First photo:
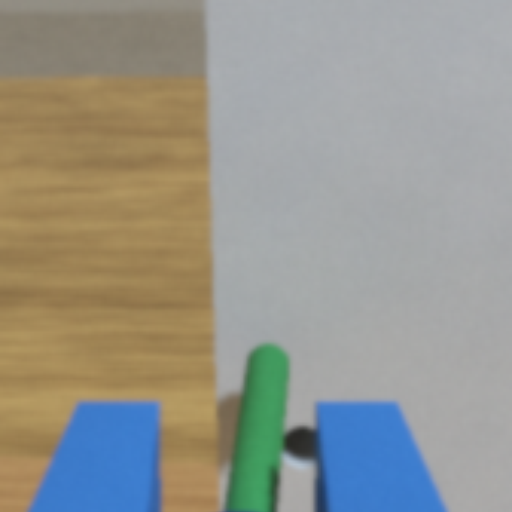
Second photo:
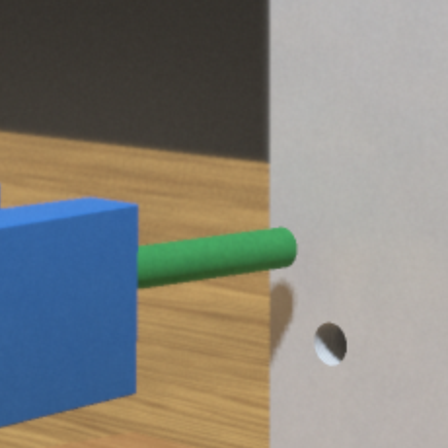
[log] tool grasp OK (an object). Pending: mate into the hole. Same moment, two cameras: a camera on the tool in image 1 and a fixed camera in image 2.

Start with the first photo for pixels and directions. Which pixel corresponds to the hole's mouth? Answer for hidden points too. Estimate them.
[302, 447]
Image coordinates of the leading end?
[268, 362]
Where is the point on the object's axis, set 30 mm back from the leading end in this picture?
[252, 498]
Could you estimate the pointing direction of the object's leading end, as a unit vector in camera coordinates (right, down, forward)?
[0.06, -0.26, 0.96]
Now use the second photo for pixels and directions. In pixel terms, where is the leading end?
[286, 246]
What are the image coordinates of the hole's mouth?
[330, 343]
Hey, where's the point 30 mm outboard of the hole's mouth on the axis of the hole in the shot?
[118, 388]
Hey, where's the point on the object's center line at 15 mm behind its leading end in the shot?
[176, 262]
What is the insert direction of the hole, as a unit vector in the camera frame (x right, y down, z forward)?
[0.65, -0.08, 0.76]
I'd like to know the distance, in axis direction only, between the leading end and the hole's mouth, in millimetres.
3.1 mm
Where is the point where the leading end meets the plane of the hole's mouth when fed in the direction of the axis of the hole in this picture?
[306, 243]
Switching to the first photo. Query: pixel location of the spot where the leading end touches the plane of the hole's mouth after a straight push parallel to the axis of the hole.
[268, 350]
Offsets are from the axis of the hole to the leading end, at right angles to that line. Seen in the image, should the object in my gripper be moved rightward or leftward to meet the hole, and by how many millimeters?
Rightward, 2.7 mm
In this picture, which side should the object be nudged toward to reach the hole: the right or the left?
It should be nudged toward the right.
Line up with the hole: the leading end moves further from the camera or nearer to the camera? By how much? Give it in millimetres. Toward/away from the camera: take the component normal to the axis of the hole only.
Further, 10.0 mm
